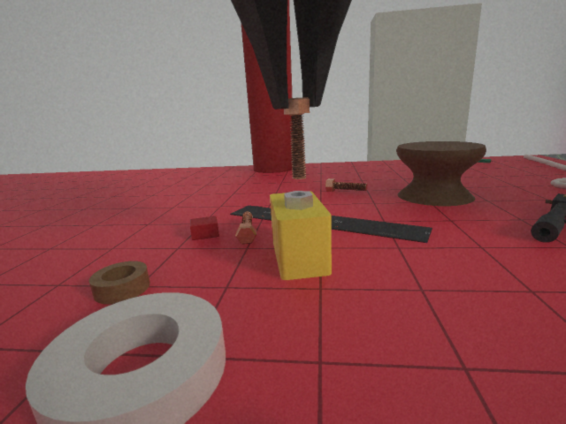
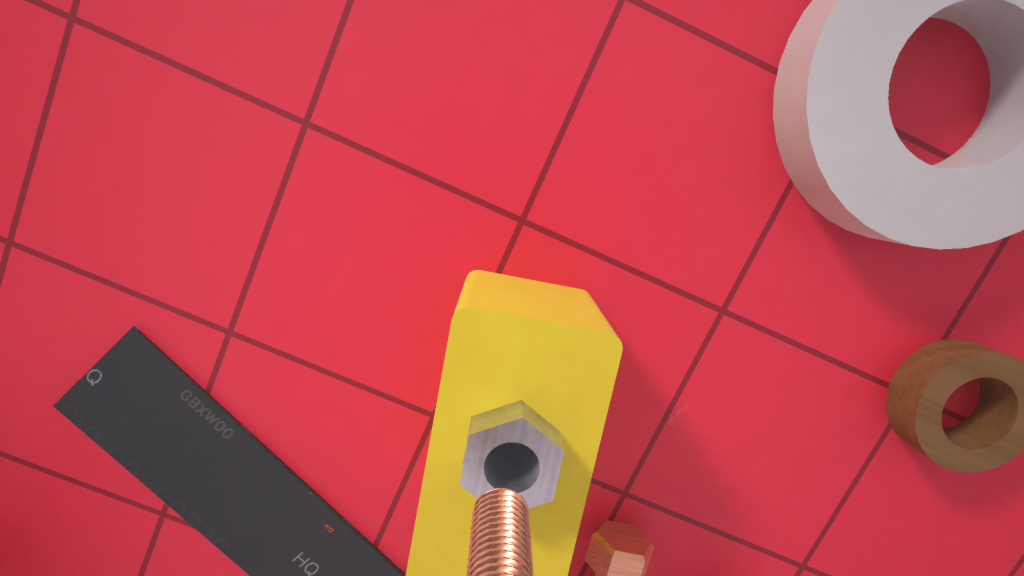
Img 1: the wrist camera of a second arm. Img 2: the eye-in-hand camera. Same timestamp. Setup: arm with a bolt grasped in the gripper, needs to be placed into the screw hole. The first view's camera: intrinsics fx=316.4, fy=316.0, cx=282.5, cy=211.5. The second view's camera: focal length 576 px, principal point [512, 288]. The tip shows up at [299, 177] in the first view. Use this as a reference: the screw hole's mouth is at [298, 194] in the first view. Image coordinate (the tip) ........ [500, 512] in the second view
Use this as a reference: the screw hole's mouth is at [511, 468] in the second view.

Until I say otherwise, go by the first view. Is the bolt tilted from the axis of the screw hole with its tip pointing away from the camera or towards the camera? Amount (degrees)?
0°

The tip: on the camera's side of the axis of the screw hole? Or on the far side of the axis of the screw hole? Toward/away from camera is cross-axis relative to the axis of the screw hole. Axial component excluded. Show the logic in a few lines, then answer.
The first view: tip at [299, 177], screw hole at [298, 194]
The second view: tip at [500, 512], screw hole at [511, 468]
Let g be the gap along the axis, d the offset away from the first view's camera, and s the offset to the right in the first view
s ≈ 1.0 mm
In the first view it looks 9.0 mm out along the axis: 0.97 g + 0.26 d = 9.0
In the second view it looks 5.8 mm out along the axis: 0.49 g + 0.81 d - 0.31 s = 5.8
Solving: g = 8.7 mm, d = 2.3 mm
=> Far side

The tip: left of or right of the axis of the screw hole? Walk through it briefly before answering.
Tip at [299, 177], screw hole at [298, 194]
Gap along the axis ≈ 8.7 mm
Pushed straight in, it lands at [299, 193]
Its miss has a component of 1.7 px right
Scale that way ≈ 1.79 px/mm
Offset = 1.7 / 1.79 = 0.9 mm
=> Right

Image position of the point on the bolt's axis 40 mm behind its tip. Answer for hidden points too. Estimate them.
[296, 101]

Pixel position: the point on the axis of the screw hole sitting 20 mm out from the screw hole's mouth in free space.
[296, 158]

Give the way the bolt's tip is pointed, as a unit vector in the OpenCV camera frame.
[0.06, 0.95, 0.31]

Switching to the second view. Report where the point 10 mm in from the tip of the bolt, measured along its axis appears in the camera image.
[500, 559]

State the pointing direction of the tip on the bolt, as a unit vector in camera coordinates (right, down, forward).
[-0.01, -0.20, 0.98]

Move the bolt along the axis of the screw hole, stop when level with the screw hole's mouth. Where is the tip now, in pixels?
[501, 479]
